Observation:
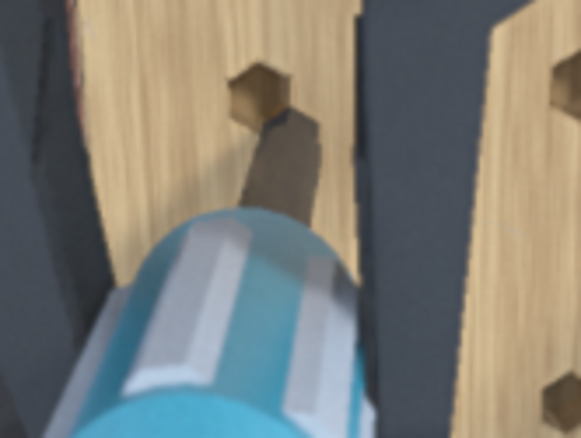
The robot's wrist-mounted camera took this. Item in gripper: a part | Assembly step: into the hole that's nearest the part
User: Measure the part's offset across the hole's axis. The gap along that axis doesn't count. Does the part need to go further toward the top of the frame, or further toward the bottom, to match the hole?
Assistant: Further toward the top
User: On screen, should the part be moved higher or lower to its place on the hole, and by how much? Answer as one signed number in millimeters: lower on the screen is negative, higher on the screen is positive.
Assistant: +3.8 mm
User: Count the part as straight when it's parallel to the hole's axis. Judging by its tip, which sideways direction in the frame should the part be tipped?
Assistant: Left
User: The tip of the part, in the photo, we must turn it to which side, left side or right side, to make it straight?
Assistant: left
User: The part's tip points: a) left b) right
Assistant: b
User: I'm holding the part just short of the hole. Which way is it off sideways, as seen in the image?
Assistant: Right.
